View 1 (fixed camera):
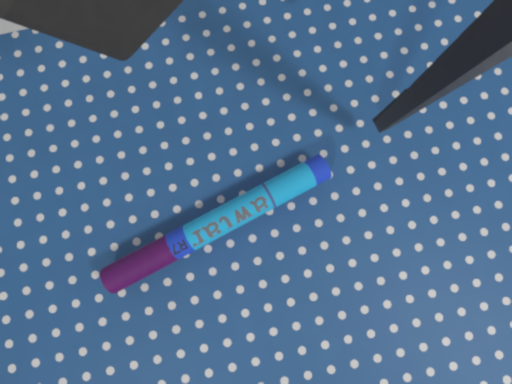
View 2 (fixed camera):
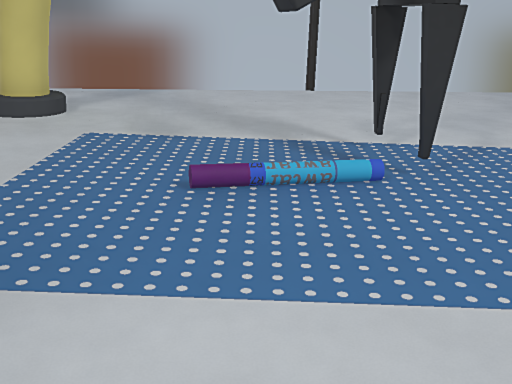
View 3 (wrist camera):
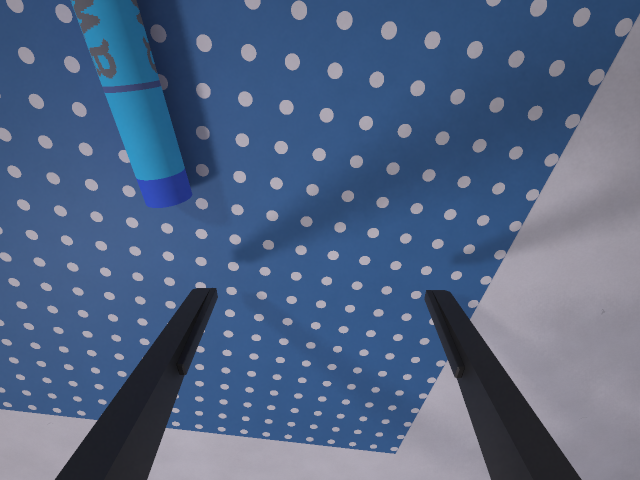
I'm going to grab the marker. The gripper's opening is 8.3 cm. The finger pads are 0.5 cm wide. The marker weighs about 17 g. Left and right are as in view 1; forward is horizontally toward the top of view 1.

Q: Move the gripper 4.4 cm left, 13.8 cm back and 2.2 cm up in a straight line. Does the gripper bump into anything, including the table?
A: No
